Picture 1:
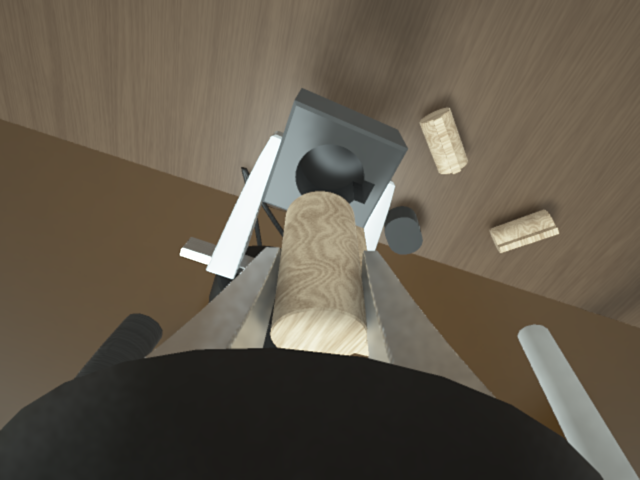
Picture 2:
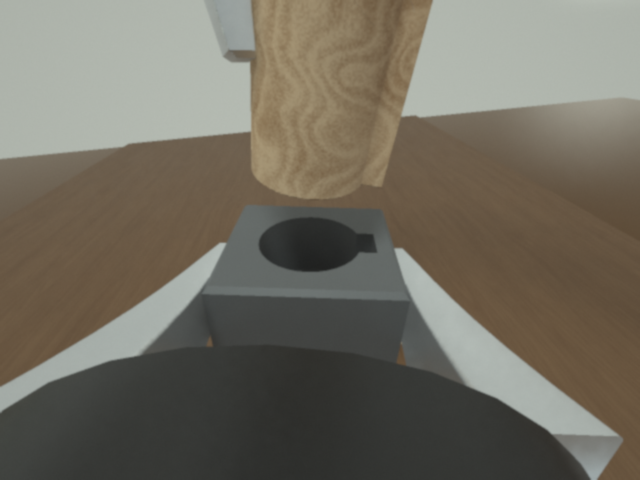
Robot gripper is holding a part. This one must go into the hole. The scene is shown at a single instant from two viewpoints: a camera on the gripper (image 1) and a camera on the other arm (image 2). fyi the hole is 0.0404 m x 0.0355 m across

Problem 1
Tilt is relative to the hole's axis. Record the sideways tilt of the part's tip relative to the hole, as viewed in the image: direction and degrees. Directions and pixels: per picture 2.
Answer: Left, 5°
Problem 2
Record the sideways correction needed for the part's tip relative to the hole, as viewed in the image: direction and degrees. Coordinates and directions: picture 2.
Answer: Right, 5°
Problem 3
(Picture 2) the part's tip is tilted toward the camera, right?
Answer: no
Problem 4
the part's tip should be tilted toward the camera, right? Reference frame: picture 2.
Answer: yes
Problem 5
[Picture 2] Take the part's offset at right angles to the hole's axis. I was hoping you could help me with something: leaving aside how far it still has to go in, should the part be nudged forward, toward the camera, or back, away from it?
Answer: back
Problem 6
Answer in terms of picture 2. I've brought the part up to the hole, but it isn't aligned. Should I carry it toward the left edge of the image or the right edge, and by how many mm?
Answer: The right edge, 1 mm
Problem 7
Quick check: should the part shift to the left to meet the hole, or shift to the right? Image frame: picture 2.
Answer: It should shift to the right.
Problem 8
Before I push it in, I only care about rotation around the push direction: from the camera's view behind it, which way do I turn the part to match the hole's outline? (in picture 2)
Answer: Counterclockwise
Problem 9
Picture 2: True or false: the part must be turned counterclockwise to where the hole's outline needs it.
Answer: True
